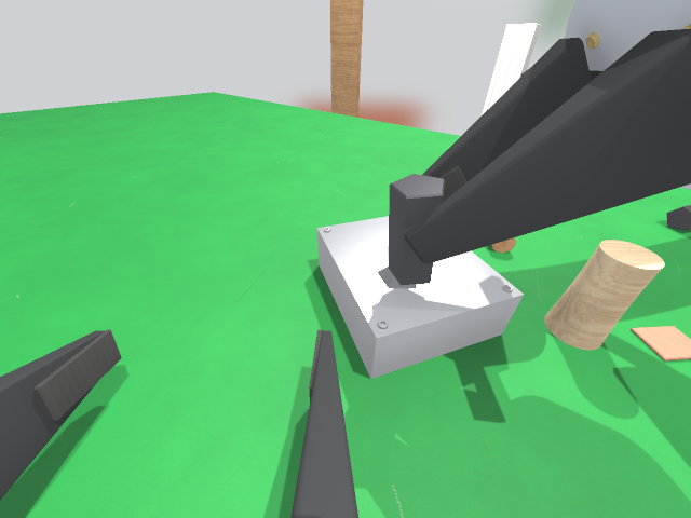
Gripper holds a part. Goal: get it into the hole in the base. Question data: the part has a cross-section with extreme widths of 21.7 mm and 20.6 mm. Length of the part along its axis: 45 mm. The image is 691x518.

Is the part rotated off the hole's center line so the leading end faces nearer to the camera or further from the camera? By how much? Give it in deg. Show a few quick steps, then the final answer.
Leading end at [411, 271]
30 mm back along its center line: [416, 218]
If it were straight, that would be at [422, 216]
The difference has a component of 2.2 px nearer to the camera
At about 1.13 px/mm, that's 2.2 / 1.13 = 1.9 mm
Its back end leans asin(1.9 / 30) = 4° that way, so its leading end points further from the camera
Answer: 4° further
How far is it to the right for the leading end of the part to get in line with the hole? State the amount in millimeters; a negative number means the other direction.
-5.8
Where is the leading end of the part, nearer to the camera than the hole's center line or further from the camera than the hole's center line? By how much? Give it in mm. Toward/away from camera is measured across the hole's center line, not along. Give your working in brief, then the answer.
Leading end at [411, 271], hole at [398, 276]
Gap along the axis ≈ 11.4 mm
Pushed straight in, it lands at [407, 288]
Its miss has a component of 10.7 px nearer to the camera
Scale that way ≈ 1.25 px/mm
Offset = 10.7 / 1.25 = 8.6 mm
Answer: 8.6 mm nearer
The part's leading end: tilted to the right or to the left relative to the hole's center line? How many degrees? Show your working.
Leading end at [411, 271]
30 mm back along its center line: [416, 218]
If it were straight, that would be at [422, 216]
The difference has a component of 6.3 px to the left
At about 2.46 px/mm, that's 6.3 / 2.46 = 2.6 mm
Its back end leans asin(2.6 / 30) = 5° that way, so its leading end points to the right
Answer: 5° right
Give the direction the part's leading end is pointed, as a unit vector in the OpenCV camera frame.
[0.08, 0.77, 0.63]
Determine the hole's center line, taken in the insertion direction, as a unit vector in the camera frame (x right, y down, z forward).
[-0.02, 0.80, 0.60]
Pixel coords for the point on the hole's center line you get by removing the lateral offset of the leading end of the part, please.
[401, 259]
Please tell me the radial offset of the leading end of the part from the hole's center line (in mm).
10.3
